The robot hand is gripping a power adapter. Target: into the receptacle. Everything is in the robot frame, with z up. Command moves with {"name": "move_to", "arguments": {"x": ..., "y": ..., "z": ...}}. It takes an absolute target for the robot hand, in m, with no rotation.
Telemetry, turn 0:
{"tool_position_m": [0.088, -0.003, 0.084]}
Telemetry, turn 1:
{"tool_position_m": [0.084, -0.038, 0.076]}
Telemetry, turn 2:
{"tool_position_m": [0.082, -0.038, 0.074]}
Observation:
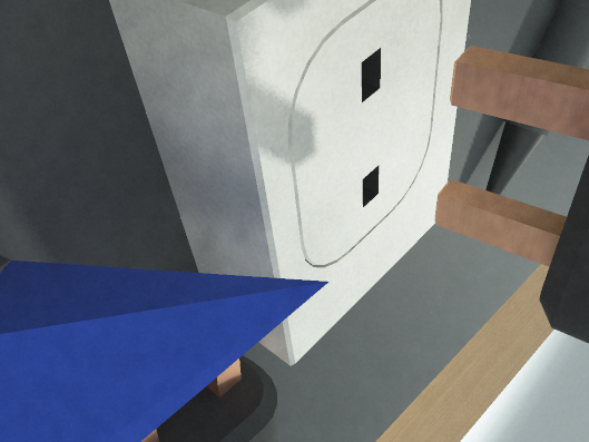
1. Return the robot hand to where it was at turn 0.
{"name": "move_to", "arguments": {"x": 0.088, "y": -0.003, "z": 0.084}}
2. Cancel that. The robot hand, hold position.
{"name": "move_to", "arguments": {"x": 0.082, "y": -0.038, "z": 0.074}}
